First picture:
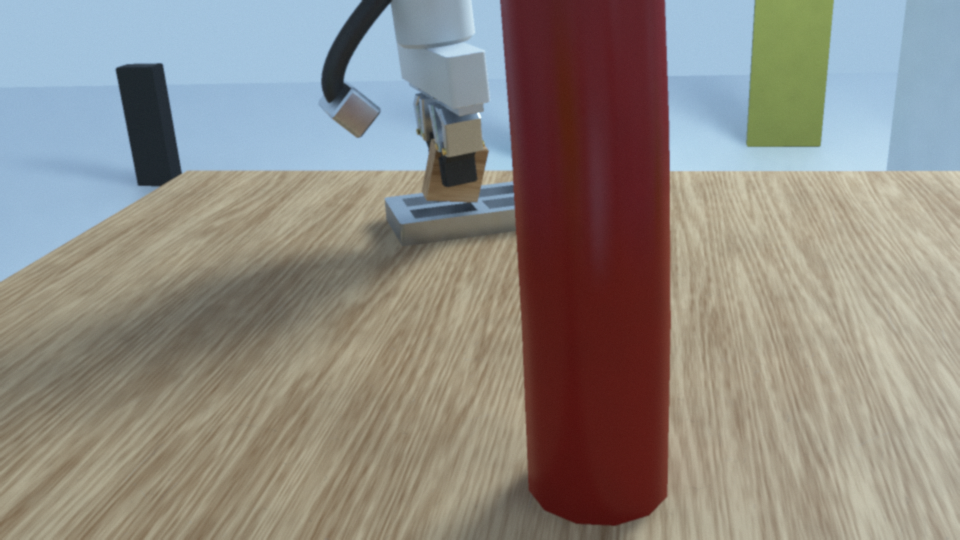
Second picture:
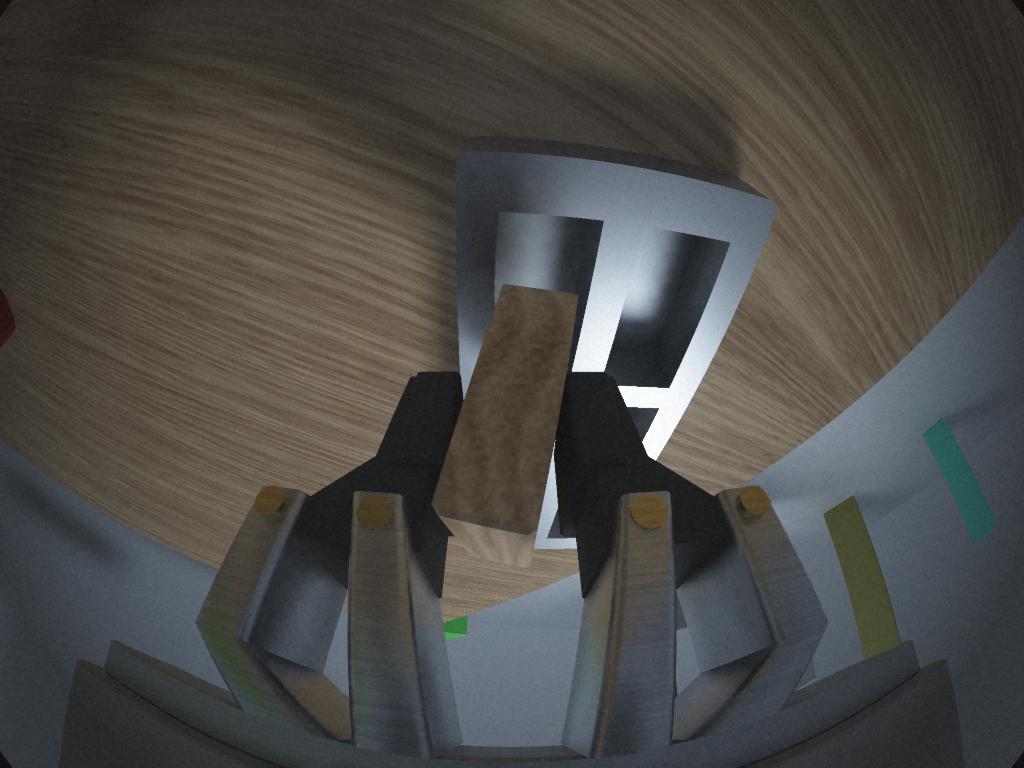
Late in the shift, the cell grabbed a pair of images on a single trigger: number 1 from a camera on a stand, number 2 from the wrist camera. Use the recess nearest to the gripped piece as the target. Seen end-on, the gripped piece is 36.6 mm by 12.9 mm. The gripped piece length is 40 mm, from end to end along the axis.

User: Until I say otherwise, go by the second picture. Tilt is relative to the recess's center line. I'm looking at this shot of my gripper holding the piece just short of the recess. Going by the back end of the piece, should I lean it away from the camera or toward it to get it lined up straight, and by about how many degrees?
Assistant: Toward the camera, 9.8°
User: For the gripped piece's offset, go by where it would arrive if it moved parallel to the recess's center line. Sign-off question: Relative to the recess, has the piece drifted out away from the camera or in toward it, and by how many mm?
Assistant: Out away from the camera, 4.4 mm
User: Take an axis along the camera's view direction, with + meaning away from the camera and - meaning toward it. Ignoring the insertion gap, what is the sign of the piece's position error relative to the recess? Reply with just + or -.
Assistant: +
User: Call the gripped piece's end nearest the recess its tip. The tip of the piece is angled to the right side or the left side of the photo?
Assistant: It is angled to the right side.
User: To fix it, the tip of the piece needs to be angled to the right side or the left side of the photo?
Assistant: It needs to be angled to the left side.
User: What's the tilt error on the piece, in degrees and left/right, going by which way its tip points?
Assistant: 13.1° right
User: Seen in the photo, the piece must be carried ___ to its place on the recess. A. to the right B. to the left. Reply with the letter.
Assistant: A
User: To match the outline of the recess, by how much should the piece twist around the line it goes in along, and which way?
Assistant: Clockwise, 3.5°.
